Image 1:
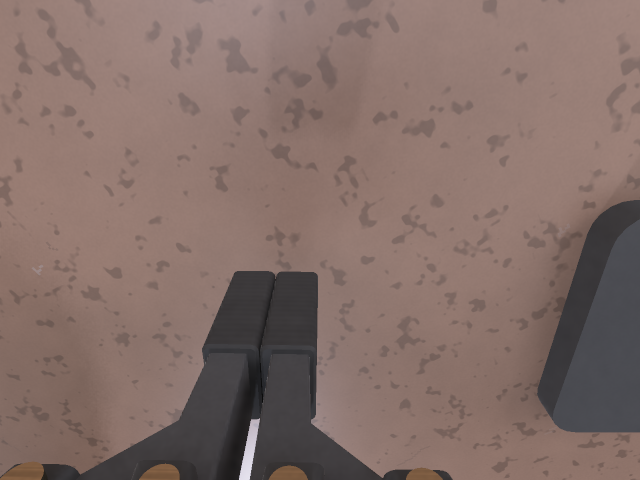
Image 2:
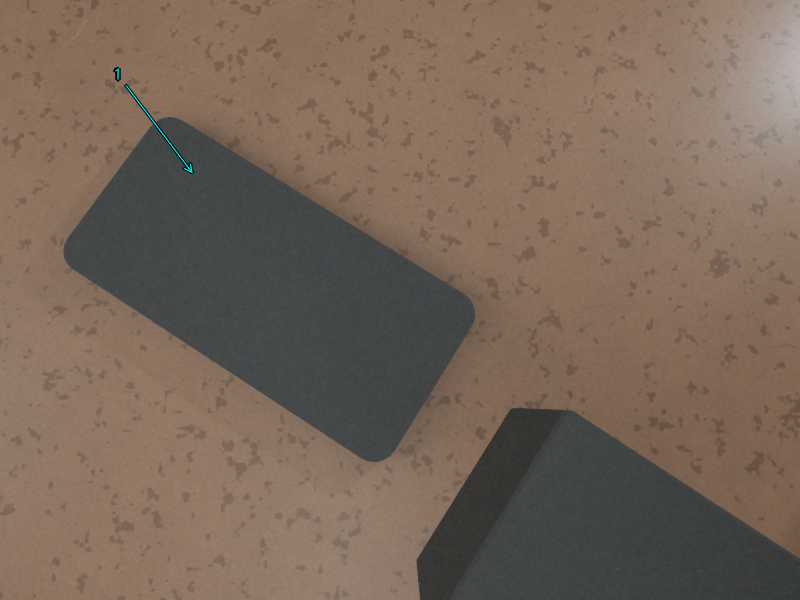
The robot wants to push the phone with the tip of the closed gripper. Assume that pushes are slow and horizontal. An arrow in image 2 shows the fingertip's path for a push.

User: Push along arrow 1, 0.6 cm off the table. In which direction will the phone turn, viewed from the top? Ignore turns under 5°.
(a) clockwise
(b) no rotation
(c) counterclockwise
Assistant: b

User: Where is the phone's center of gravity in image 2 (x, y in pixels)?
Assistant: [269, 283]
